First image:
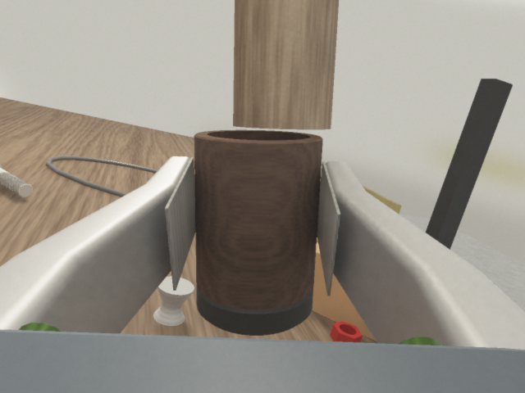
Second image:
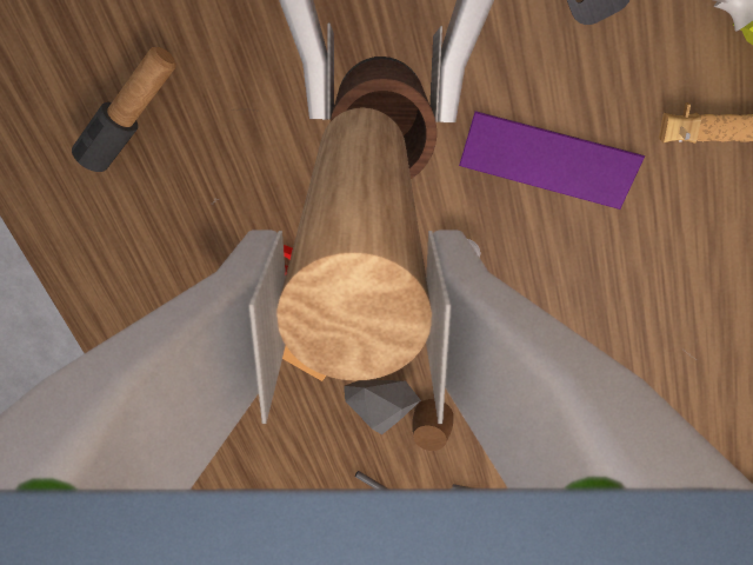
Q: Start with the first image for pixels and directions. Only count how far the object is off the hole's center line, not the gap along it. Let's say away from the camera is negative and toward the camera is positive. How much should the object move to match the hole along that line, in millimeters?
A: +4.5 mm
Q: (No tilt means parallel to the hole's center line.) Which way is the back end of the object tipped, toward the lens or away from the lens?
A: Away from the lens
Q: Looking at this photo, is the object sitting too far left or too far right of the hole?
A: It's sitting too far right.
